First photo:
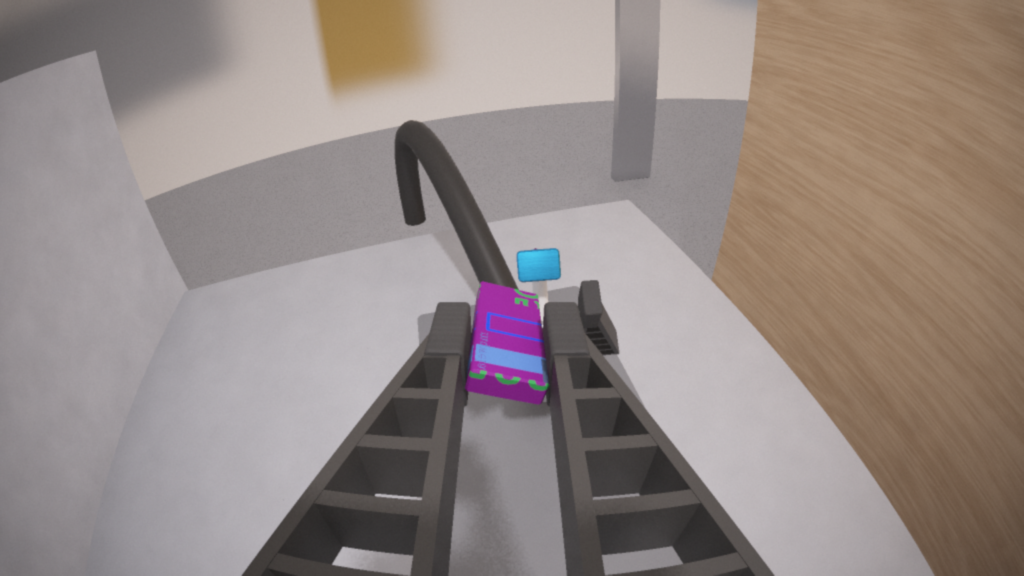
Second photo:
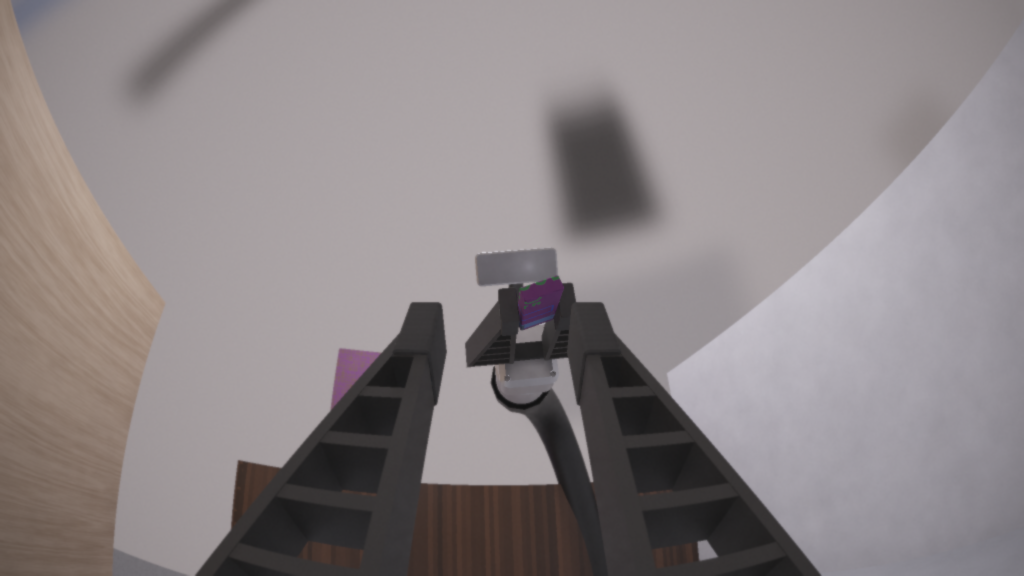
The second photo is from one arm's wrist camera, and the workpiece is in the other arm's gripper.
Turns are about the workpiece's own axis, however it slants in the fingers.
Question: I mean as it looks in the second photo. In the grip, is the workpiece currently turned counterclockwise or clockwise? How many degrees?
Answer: counterclockwise, 14.6°
